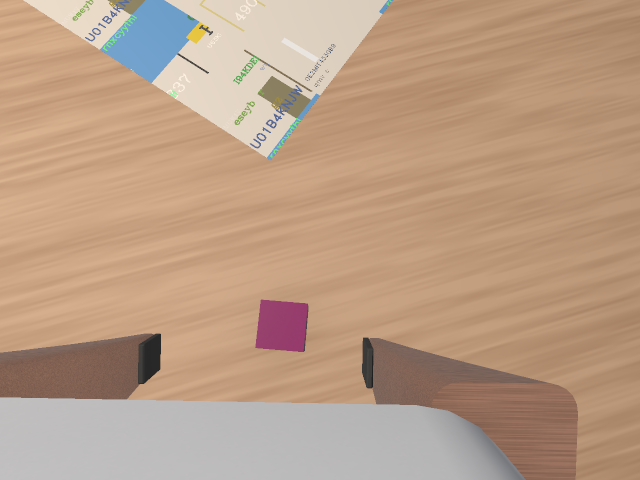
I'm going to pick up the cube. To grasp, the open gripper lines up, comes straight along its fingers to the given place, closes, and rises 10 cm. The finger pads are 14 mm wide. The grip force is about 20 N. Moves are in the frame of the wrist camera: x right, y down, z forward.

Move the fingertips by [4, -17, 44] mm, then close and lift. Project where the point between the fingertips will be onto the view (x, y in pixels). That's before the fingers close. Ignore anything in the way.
[282, 293]

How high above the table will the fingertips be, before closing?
15 mm

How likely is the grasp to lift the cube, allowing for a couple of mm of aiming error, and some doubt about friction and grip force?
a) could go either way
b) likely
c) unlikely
b
